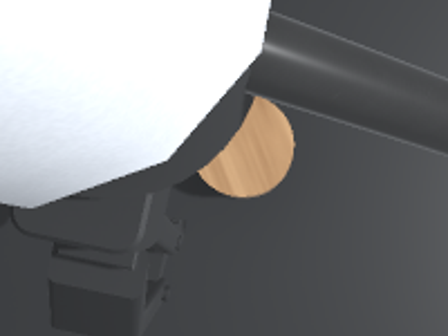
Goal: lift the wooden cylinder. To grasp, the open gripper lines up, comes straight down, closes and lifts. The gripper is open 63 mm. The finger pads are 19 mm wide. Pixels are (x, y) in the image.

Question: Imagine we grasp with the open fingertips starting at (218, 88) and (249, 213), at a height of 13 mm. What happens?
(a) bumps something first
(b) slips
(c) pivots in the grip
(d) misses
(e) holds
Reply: e
